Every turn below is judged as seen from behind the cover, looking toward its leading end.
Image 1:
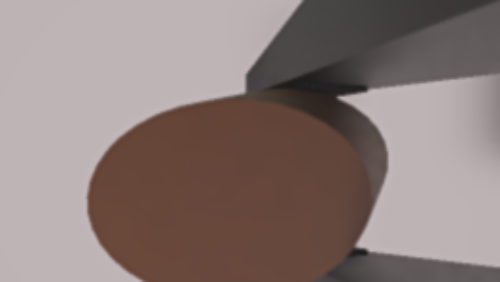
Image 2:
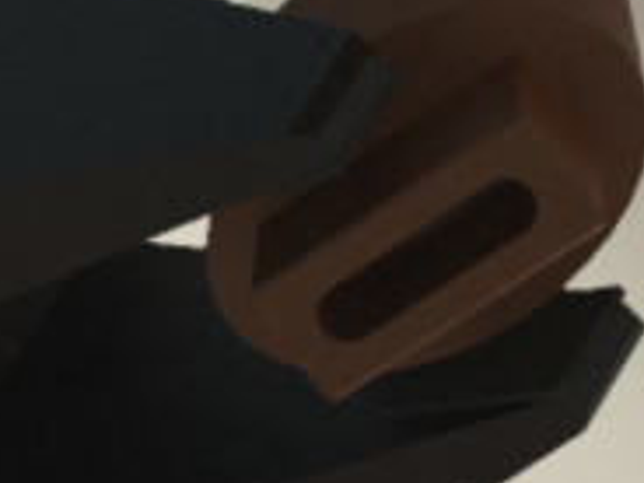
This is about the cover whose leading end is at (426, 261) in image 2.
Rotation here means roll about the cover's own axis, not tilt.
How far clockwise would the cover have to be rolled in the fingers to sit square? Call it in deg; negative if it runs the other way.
6
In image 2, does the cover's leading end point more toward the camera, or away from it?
toward
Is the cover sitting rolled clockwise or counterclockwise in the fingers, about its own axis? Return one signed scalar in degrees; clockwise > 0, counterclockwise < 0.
-6
